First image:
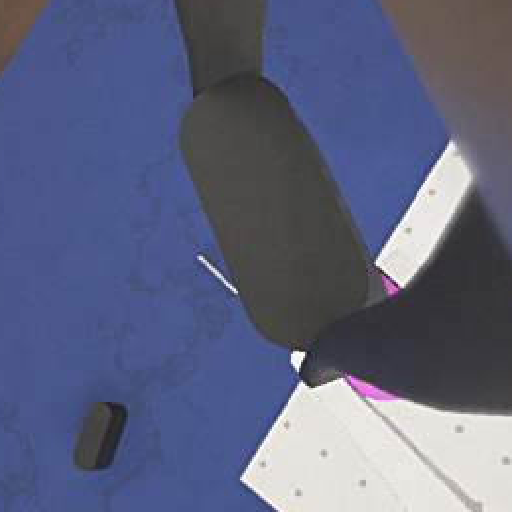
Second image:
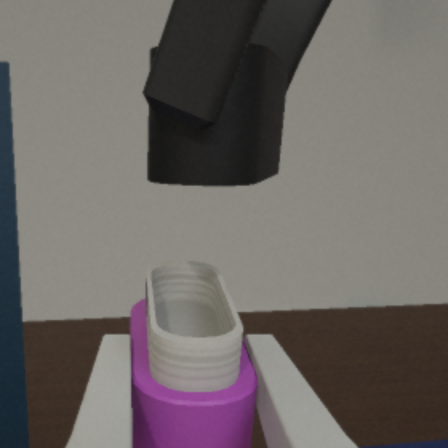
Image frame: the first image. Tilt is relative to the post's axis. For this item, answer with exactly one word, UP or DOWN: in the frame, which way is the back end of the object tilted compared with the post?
UP

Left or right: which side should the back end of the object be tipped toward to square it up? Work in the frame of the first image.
Right

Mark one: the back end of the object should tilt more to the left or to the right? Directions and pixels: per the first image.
right

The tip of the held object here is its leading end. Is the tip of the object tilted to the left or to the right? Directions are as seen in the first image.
The tip is tilted to the right.

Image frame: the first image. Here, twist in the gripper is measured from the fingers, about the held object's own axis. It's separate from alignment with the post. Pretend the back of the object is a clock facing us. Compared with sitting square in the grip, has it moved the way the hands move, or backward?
It has moved backward, 2°.

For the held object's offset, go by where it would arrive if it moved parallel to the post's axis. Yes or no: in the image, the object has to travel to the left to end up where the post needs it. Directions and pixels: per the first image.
No

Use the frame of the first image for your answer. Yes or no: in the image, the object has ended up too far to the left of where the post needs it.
Yes

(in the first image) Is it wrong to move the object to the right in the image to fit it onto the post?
No

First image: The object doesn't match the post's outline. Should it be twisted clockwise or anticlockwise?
anticlockwise

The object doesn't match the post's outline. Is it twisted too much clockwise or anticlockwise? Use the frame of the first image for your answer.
clockwise

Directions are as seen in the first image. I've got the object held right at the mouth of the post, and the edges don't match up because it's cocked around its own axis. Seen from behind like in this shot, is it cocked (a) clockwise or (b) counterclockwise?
a

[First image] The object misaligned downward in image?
No

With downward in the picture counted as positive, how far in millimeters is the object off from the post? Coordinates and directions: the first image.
-12.7 mm
